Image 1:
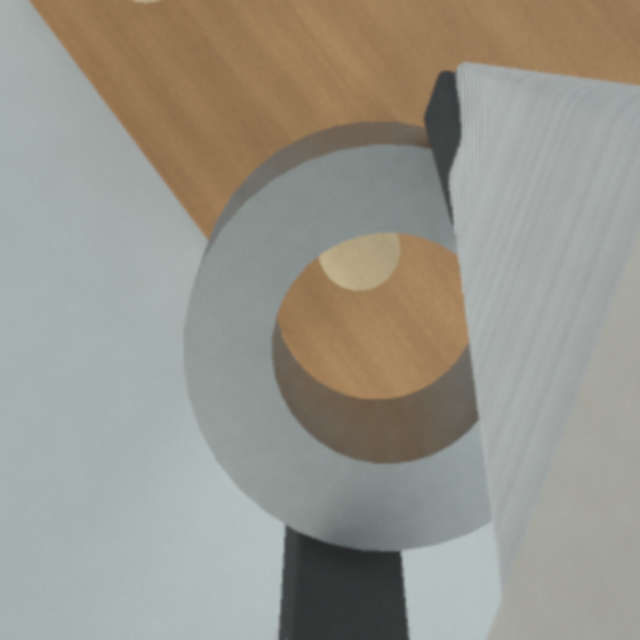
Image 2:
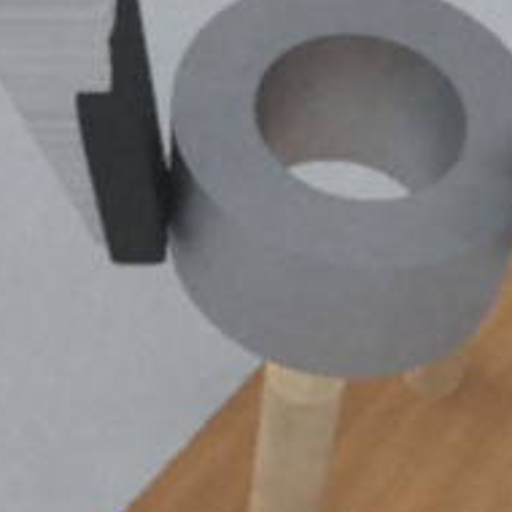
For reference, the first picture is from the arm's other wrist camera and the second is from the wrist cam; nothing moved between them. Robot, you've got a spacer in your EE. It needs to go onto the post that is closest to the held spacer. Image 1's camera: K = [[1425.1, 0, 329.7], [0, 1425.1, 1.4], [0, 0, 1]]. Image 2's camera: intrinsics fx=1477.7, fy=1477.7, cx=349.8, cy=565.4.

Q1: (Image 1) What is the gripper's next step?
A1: It's lined up and straight, so slide it straight on.
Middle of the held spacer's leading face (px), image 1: (377, 298)
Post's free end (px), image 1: (359, 250)
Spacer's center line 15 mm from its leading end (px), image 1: (385, 334)
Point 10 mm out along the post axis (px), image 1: (362, 267)
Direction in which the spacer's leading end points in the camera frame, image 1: [-0.02, -0.03, 1.00]
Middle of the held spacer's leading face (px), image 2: (338, 236)
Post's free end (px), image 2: (306, 370)
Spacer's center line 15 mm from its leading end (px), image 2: (355, 147)
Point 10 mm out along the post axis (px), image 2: (313, 328)
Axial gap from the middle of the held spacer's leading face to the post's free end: 29 mm
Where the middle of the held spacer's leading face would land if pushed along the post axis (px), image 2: (314, 373)
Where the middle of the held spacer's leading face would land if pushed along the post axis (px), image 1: (364, 242)
